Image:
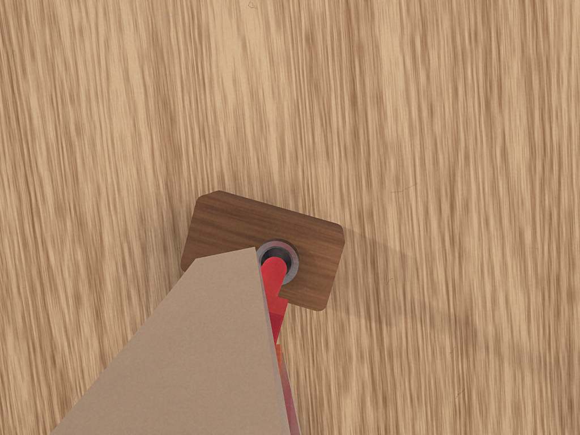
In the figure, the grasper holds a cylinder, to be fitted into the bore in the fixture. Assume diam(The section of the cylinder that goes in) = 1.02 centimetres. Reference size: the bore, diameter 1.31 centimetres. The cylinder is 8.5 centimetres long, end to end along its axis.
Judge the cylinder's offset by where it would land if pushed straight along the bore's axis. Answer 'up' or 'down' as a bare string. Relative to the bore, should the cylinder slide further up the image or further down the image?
up

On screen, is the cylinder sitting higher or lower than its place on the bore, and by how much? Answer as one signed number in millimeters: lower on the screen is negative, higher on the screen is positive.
-0.9 mm
